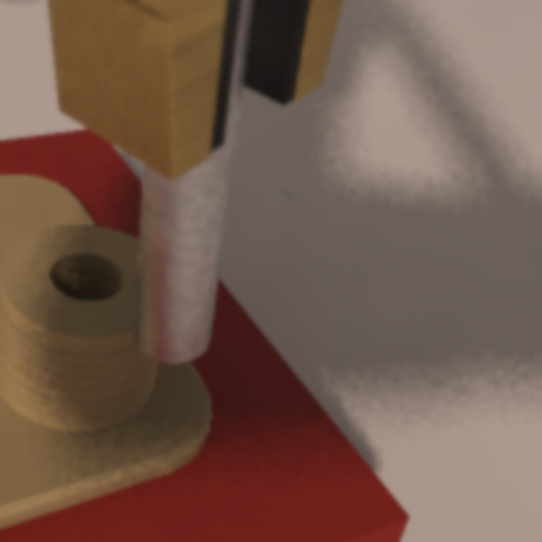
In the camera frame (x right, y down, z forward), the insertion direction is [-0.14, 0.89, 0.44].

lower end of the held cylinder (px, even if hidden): (171, 337)
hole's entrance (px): (86, 276)
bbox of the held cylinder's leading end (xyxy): [140, 314, 202, 362]
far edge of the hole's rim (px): (92, 253)
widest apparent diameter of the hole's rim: 74 px
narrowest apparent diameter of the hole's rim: 48 px
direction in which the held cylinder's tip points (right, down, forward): [-0.06, 0.85, 0.52]
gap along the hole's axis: 0.6 mm
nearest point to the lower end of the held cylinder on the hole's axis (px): (87, 272)
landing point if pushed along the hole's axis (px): (170, 341)
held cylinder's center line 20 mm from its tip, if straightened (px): (198, 199)
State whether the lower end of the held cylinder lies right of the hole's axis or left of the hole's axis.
right
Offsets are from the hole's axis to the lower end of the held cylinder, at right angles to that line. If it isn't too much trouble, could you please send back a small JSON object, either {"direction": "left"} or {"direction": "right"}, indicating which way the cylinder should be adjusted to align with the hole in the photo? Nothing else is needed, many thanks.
{"direction": "left"}
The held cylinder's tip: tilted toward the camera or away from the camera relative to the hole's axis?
away
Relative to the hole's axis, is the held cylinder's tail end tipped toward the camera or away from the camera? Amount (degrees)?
toward, 6°
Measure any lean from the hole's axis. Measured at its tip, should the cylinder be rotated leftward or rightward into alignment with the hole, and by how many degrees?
Leftward, 4°
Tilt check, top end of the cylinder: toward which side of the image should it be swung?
Right
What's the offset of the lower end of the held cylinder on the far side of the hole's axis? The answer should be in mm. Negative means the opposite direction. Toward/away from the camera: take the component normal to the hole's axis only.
-9.1
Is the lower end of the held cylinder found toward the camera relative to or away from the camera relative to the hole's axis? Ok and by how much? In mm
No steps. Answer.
toward, 9.1 mm
